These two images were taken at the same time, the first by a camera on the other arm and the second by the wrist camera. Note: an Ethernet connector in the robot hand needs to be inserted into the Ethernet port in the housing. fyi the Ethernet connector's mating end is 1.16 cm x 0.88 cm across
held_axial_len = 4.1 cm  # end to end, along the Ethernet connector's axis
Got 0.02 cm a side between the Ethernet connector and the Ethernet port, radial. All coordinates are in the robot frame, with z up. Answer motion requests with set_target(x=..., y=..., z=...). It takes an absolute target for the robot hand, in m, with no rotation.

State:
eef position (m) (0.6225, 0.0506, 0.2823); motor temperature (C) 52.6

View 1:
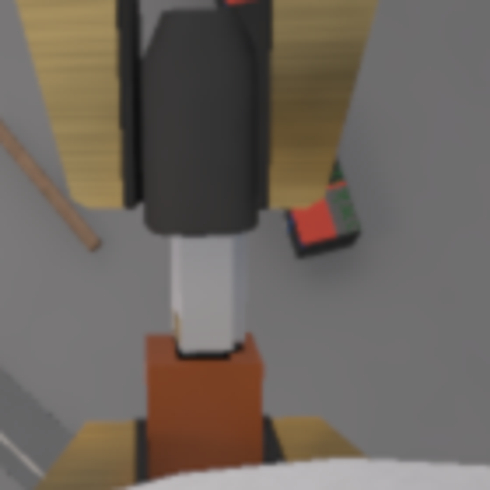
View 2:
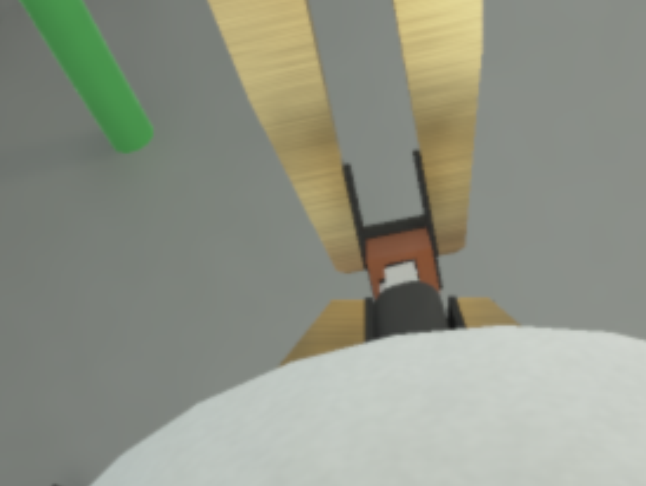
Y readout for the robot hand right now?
0.0506 m

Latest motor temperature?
52.6 C

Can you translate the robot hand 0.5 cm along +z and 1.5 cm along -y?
set_target(x=0.6225, y=0.0356, z=0.2873)
